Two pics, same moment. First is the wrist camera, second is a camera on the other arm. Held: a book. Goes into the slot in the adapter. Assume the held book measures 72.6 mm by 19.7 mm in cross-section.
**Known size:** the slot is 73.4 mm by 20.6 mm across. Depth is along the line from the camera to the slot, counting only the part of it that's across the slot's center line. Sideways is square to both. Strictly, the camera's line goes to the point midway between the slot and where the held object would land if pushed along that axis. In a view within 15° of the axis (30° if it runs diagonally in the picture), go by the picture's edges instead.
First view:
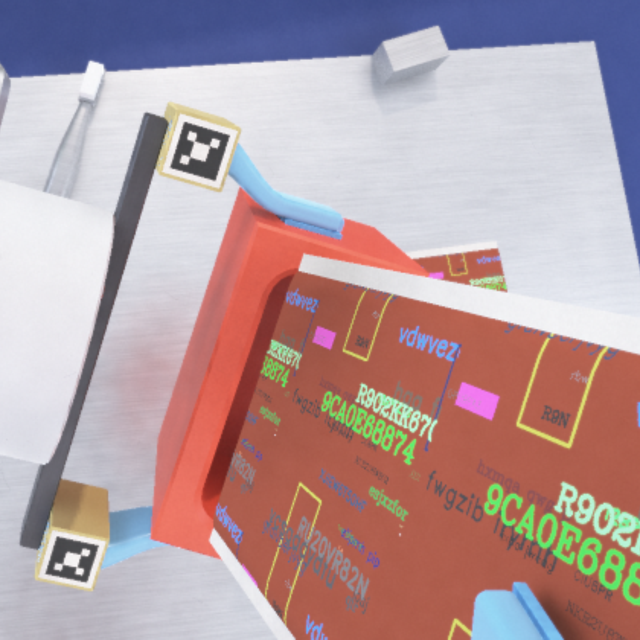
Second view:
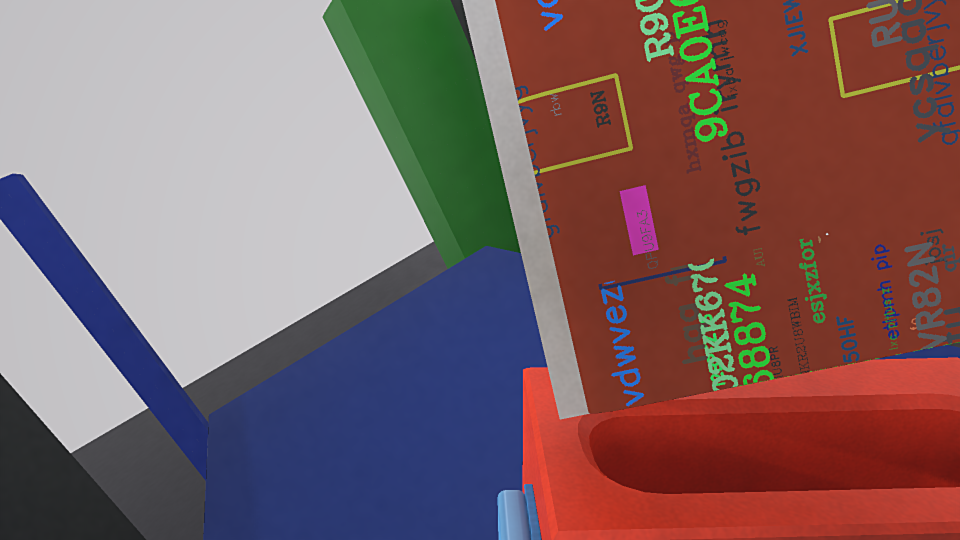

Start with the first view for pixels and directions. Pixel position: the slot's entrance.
(272, 408)
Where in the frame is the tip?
(288, 408)
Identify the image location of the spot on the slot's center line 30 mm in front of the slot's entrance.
(286, 463)
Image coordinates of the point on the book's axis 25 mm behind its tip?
(334, 438)
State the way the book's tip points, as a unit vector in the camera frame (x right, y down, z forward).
[-0.24, -0.05, 0.97]
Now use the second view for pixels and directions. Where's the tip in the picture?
(785, 350)
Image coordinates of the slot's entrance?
(814, 437)
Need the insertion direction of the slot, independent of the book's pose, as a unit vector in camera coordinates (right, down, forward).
[0.02, 0.95, 0.32]
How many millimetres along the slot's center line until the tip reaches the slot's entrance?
16 mm
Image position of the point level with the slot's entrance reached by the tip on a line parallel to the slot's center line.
(770, 438)
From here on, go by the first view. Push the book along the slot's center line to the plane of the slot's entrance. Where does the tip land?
(281, 383)
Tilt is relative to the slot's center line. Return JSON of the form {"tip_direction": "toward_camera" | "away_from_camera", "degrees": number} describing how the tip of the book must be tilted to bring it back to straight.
{"tip_direction": "toward_camera", "degrees": 4}
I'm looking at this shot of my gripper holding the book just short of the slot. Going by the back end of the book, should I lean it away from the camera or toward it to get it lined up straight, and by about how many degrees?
Away from the camera, 4°
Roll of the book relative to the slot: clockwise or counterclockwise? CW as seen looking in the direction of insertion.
Clockwise
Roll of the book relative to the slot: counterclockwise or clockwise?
Clockwise
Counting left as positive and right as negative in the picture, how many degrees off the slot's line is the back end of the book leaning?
-17°
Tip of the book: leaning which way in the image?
Left
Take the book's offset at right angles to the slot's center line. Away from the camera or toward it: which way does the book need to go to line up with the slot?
away
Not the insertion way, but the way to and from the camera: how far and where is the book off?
6 mm too close to the camera
